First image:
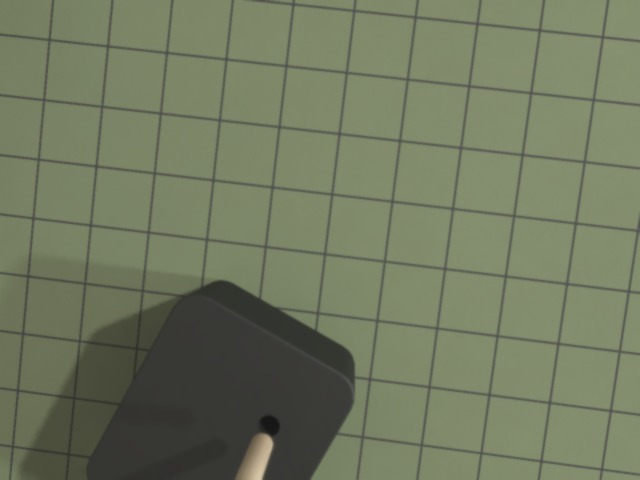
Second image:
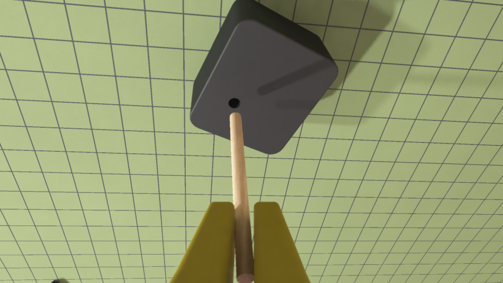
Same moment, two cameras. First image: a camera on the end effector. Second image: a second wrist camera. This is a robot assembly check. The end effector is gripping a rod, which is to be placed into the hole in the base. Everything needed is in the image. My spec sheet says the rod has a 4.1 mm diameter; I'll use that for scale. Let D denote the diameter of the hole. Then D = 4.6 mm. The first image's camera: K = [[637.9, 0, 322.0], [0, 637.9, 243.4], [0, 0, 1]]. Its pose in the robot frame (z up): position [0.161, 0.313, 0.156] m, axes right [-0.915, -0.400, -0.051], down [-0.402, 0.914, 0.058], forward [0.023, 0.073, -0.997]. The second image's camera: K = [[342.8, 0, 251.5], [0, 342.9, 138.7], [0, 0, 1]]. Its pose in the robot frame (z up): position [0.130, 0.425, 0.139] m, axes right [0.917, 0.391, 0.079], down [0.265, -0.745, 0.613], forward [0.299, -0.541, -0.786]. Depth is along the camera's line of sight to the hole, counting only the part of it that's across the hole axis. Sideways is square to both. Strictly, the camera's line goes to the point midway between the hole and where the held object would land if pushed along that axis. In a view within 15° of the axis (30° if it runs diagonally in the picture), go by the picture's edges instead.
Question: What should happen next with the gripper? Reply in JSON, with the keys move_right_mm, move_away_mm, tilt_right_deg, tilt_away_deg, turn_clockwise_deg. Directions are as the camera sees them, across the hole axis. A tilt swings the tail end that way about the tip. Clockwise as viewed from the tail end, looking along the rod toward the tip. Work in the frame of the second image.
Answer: {"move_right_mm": 0.0, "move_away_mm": 0.1, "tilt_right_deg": 0, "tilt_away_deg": 0, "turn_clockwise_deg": 0}
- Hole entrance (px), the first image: (268, 426)
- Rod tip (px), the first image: (261, 444)
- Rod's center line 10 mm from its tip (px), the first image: (253, 465)
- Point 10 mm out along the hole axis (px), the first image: (261, 443)
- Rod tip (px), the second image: (235, 117)
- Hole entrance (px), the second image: (234, 103)
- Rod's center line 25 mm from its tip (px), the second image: (238, 163)
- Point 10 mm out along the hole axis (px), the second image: (235, 117)
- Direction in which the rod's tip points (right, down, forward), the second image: [-0.07, -0.61, 0.79]
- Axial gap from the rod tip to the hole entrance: 9.7 mm
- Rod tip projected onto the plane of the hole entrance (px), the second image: (234, 102)
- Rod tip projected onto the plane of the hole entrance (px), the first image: (268, 426)
